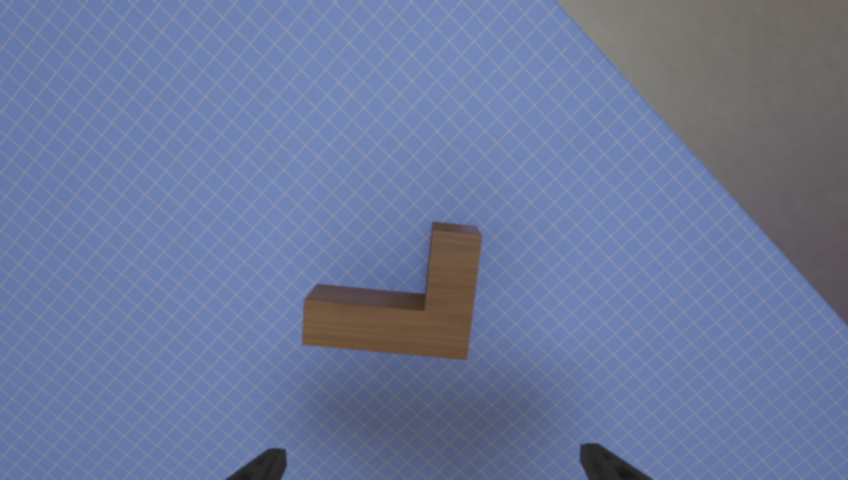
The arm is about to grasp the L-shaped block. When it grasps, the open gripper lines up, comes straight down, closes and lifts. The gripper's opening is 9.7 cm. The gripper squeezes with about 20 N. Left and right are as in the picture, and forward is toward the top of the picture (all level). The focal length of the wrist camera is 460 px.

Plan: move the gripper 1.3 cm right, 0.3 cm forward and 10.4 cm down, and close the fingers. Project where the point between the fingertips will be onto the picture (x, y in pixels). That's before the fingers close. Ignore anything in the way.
[454, 326]

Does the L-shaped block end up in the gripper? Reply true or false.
false

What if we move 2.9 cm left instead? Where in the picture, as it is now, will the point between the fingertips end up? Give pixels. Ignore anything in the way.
[345, 454]

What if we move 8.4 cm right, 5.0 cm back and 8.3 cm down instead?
[589, 436]

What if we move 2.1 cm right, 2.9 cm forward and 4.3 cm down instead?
[482, 324]

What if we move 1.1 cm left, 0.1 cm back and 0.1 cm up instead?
[399, 459]

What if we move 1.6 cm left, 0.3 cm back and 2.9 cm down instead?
[391, 412]

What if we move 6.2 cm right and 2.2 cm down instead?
[597, 417]

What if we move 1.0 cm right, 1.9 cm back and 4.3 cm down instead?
[455, 427]

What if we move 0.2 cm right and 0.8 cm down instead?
[439, 440]
